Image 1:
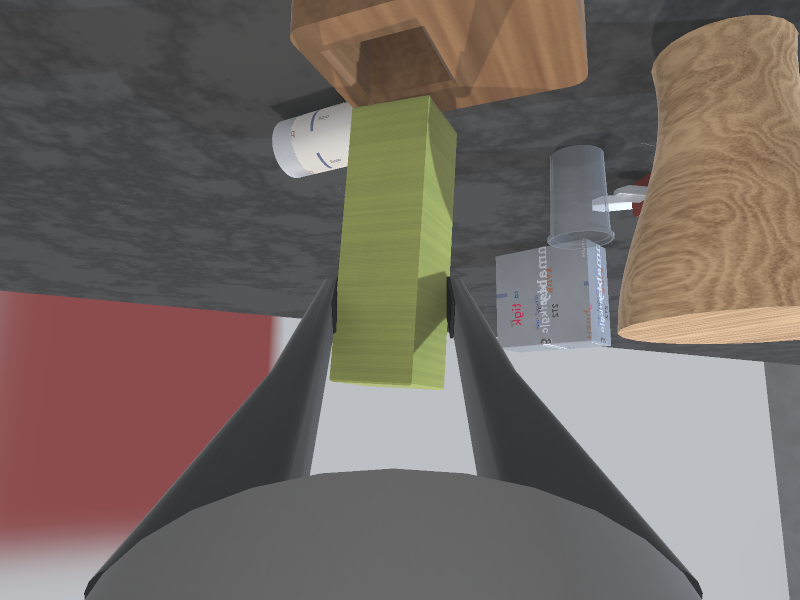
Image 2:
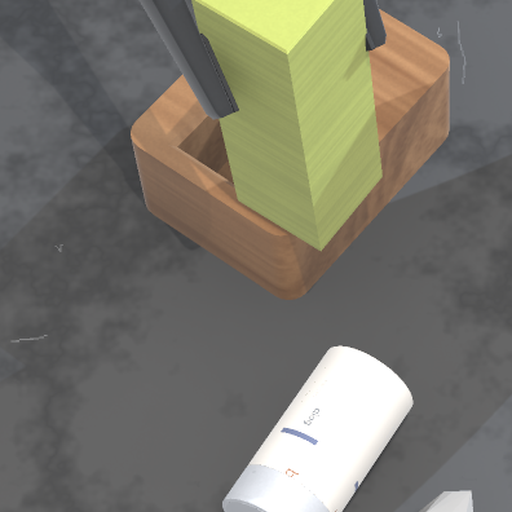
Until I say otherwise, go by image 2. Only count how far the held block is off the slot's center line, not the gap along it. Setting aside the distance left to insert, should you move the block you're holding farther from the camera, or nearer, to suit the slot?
Farther
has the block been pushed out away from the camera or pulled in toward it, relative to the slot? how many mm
pulled in toward the camera, 21 mm
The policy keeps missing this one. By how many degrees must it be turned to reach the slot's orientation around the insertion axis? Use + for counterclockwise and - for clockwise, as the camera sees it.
-2°
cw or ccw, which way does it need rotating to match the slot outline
cw
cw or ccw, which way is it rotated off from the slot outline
ccw
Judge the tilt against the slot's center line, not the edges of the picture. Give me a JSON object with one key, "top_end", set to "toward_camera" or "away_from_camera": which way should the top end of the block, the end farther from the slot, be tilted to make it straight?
{"top_end": "away_from_camera"}
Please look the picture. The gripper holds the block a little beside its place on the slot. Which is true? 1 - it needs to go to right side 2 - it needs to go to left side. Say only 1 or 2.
2
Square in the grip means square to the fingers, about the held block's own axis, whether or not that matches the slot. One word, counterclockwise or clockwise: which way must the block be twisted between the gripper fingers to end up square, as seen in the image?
clockwise
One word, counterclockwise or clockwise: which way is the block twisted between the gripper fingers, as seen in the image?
counterclockwise
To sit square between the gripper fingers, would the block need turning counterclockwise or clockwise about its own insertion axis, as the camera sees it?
Clockwise
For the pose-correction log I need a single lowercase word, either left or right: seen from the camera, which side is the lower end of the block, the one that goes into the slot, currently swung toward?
right
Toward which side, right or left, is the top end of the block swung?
left
